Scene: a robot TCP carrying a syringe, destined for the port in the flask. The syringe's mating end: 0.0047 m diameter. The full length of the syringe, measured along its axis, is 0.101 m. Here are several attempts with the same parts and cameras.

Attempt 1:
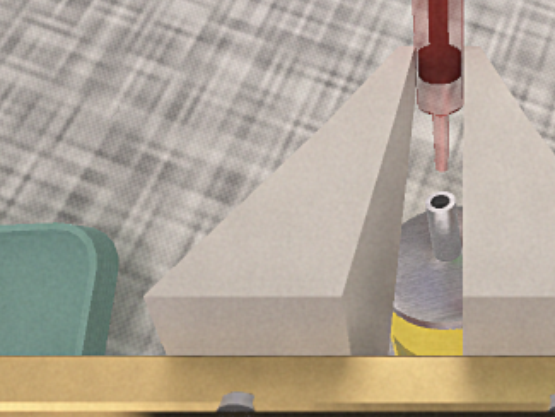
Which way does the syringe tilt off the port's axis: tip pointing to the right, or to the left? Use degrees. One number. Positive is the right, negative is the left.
-5

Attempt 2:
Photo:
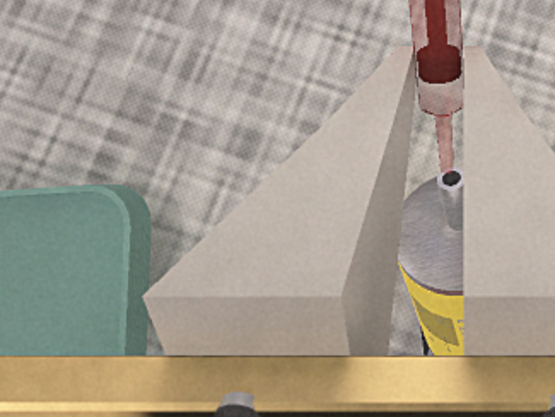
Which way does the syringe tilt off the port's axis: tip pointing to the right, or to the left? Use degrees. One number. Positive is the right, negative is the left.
-7
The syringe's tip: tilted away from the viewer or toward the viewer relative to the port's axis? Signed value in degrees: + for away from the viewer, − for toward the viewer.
-11

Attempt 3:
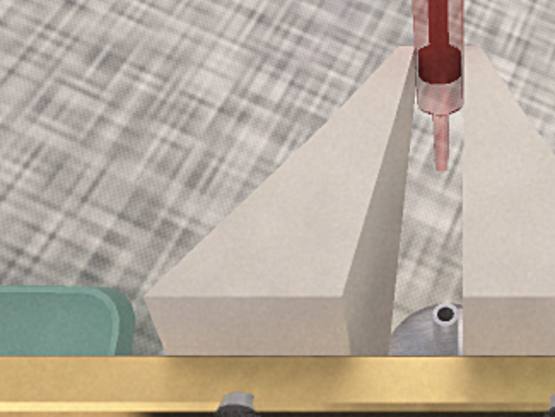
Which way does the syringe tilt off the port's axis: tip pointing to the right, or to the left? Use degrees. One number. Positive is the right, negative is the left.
0
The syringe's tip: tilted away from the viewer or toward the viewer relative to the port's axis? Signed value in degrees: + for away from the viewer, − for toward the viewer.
0
